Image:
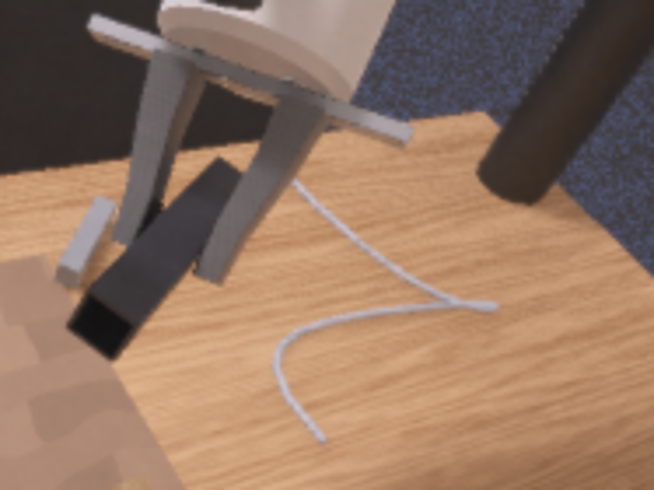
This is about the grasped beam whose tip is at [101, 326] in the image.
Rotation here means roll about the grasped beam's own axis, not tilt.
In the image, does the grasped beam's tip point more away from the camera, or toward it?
Toward
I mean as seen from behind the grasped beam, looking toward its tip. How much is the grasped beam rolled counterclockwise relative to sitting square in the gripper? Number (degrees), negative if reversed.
17
